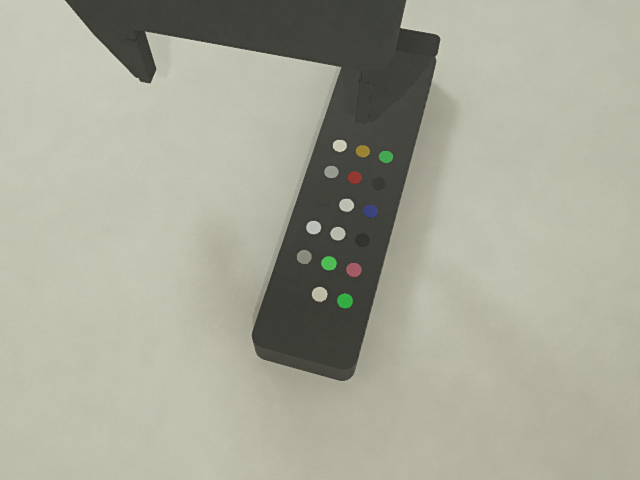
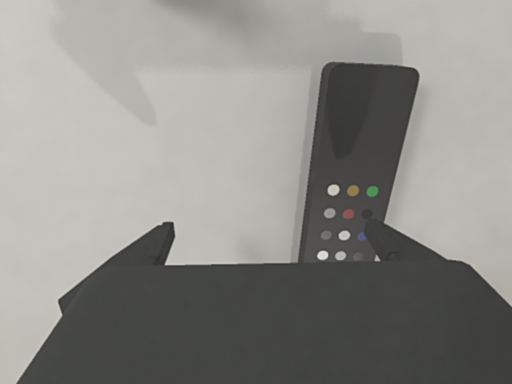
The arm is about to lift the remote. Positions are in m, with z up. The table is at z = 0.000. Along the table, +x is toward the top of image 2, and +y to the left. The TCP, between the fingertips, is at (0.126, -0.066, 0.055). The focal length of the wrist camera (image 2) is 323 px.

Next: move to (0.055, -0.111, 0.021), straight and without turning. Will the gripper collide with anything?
No.

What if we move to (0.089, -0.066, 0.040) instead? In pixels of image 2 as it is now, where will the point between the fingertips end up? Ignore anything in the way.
(267, 268)

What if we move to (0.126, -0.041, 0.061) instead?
(221, 234)

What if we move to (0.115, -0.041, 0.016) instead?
(227, 211)

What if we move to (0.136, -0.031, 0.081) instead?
(192, 242)

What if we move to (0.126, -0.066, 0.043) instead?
(268, 216)

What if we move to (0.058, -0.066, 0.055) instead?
(268, 325)

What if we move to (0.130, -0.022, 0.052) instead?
(183, 219)
